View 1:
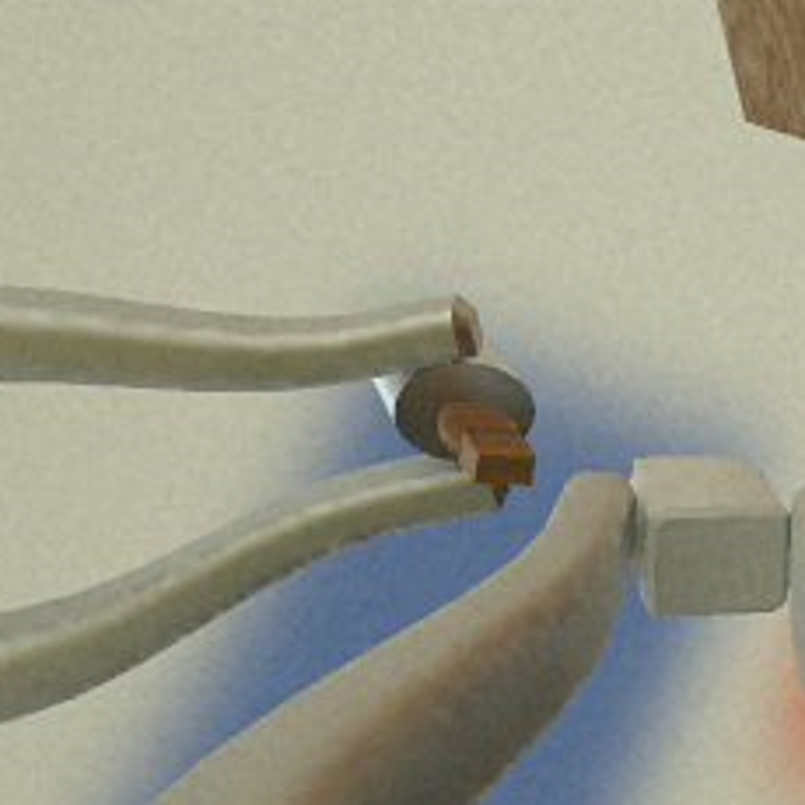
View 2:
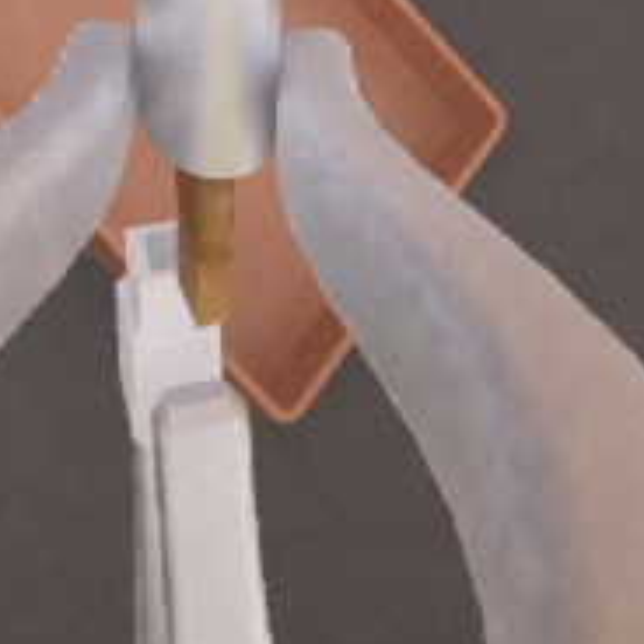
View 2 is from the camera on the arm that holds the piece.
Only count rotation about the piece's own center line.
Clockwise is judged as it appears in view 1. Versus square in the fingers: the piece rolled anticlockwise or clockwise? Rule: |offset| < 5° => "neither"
clockwise
